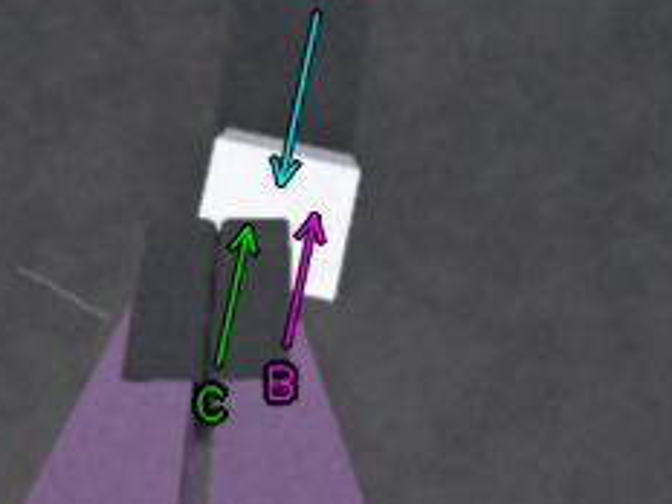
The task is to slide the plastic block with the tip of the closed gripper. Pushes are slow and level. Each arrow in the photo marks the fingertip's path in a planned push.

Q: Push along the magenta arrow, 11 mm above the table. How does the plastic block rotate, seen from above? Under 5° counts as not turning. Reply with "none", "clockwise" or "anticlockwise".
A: anticlockwise
